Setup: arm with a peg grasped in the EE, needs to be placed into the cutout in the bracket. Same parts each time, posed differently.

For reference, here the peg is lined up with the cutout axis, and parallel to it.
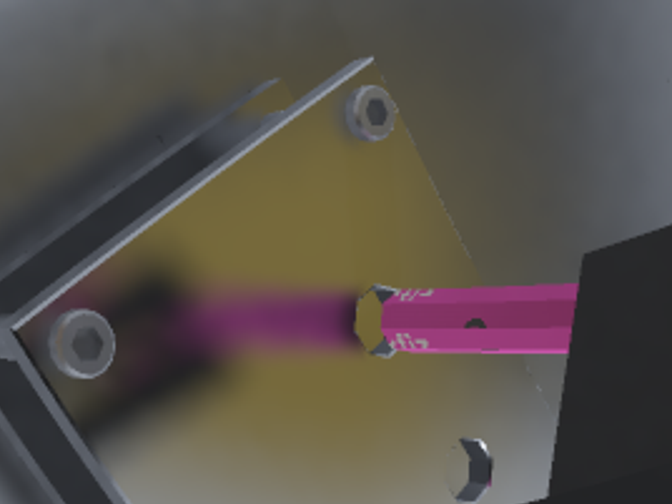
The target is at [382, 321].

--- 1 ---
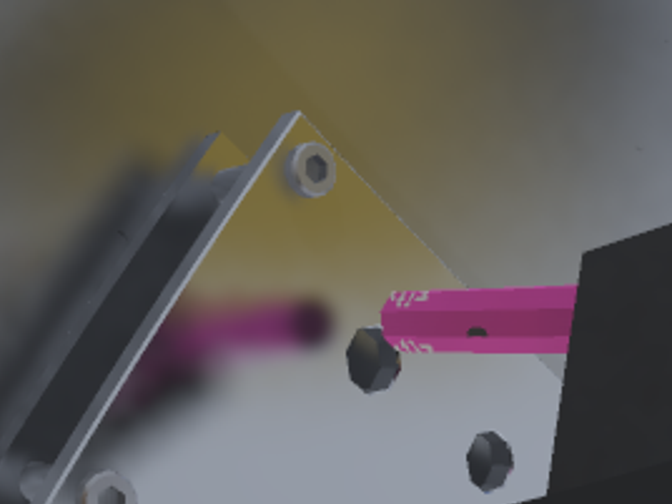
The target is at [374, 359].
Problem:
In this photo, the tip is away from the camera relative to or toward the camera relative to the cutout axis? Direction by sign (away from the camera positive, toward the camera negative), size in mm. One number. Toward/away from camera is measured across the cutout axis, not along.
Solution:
-2.7
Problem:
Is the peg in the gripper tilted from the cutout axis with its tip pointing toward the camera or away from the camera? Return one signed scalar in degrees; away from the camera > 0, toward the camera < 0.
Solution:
-3
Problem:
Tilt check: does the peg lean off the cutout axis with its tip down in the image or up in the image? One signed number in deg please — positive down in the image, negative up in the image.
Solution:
-2
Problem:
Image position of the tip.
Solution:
[403, 320]

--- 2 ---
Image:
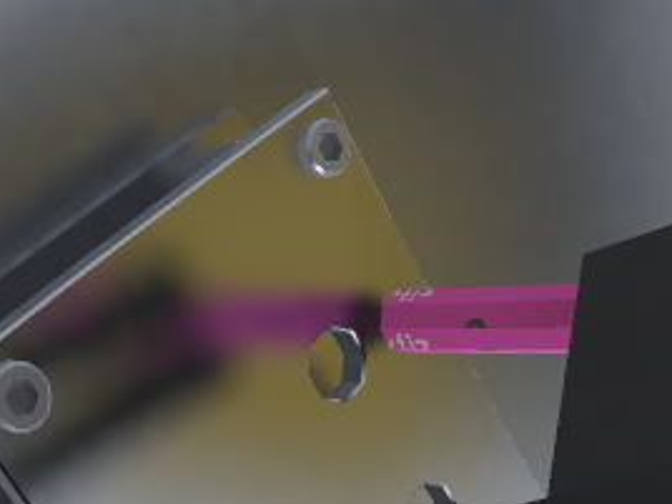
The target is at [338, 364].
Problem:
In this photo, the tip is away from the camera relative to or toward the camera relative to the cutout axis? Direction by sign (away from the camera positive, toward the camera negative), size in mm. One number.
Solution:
7.5
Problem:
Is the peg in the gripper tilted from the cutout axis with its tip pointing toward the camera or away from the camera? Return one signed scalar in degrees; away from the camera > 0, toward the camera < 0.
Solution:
0
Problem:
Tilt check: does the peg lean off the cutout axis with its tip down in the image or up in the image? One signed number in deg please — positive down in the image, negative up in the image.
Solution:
0
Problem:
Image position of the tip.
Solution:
[402, 321]

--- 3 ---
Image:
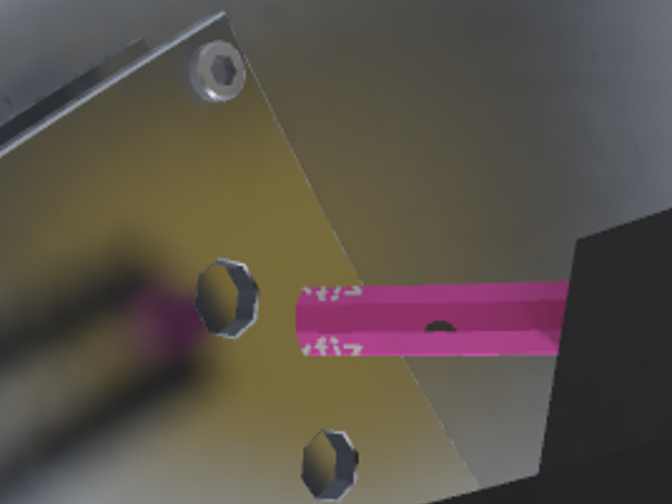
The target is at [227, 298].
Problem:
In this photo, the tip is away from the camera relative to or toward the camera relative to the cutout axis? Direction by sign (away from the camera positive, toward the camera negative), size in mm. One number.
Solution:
1.8
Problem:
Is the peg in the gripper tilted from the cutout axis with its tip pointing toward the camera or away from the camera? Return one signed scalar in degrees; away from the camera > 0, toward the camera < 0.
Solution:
-29
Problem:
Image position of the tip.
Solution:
[309, 321]

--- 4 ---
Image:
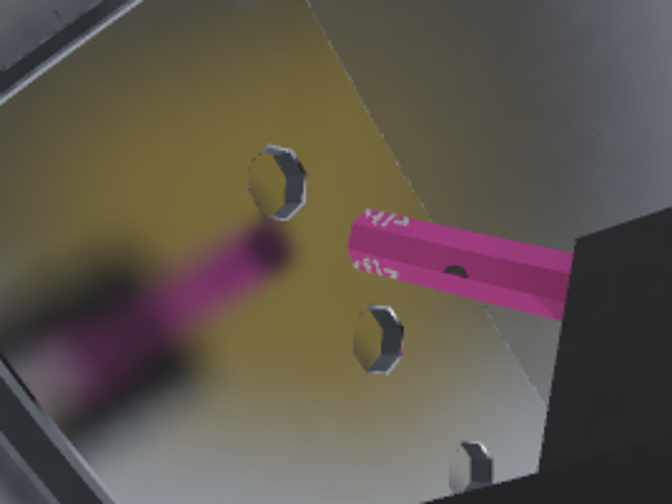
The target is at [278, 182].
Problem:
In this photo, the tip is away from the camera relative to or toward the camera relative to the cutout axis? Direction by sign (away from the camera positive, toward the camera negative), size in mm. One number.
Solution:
4.9
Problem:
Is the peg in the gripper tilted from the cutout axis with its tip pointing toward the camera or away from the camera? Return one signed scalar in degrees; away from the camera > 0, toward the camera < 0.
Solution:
-7
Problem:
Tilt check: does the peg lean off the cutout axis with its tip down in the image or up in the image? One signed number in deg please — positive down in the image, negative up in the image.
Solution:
-14
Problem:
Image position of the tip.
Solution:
[368, 240]

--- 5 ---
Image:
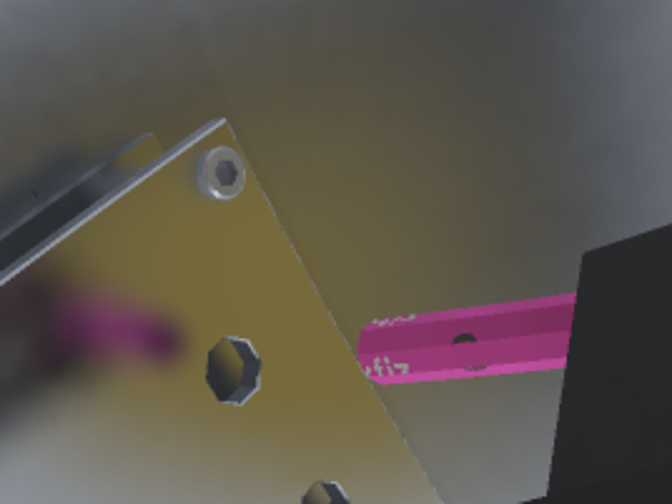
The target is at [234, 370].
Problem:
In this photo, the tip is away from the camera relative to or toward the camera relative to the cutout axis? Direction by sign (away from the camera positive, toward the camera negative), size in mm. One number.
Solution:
3.9
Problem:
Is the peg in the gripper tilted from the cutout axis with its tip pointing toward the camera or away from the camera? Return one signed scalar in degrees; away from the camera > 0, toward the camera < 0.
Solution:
-7
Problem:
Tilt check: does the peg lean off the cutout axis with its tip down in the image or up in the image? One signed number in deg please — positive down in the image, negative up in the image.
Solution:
6
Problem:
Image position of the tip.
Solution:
[378, 352]

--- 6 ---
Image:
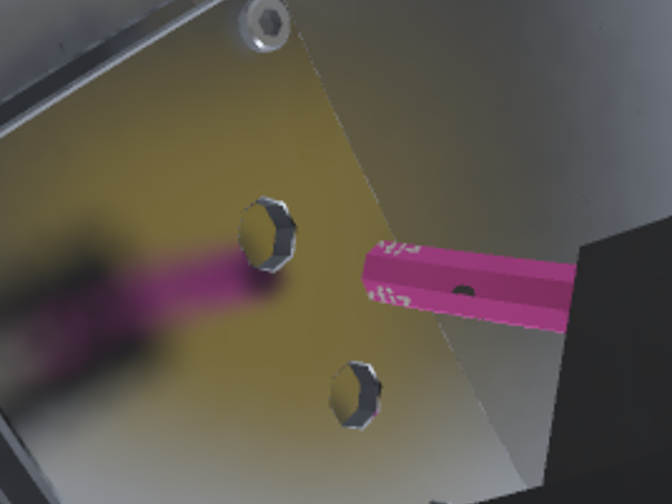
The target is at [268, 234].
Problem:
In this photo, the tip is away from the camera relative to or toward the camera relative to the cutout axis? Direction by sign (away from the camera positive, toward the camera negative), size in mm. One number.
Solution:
8.2
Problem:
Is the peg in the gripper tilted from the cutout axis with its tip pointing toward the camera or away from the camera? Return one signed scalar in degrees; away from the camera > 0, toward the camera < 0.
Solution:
-3
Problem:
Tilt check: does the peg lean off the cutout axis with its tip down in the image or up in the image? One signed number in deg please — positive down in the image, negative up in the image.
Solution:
-6
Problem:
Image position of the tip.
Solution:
[383, 272]

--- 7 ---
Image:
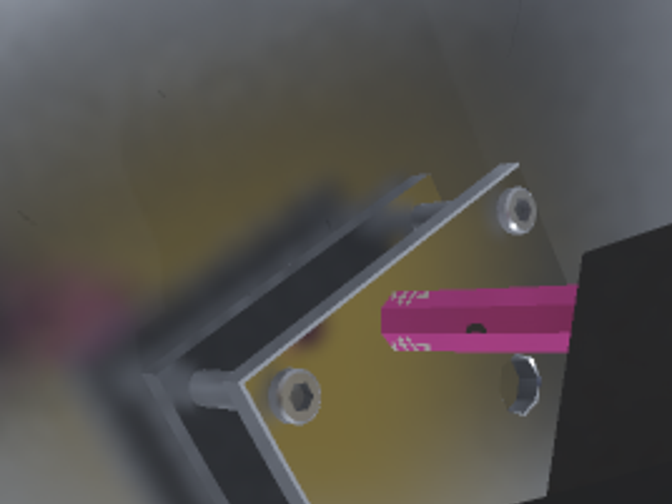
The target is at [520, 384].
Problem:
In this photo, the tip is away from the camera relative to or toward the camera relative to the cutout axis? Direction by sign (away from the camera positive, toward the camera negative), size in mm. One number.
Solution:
-32.5
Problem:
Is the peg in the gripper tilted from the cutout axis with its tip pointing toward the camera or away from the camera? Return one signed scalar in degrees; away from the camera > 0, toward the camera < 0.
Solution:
0
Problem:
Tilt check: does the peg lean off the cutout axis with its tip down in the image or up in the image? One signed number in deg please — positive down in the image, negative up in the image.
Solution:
0
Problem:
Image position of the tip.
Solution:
[402, 321]
